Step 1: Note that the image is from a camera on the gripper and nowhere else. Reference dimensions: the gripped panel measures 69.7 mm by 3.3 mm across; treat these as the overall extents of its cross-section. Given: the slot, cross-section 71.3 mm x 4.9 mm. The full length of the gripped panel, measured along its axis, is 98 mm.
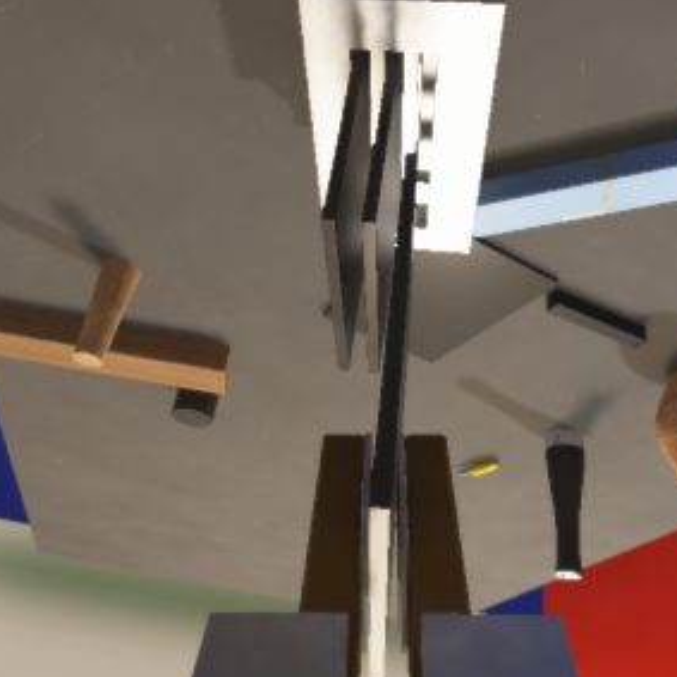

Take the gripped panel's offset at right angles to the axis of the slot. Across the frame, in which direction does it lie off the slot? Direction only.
left
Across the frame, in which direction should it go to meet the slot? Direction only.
right
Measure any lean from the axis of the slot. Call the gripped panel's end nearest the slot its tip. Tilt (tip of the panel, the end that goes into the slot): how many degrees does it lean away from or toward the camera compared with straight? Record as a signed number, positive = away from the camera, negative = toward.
12°
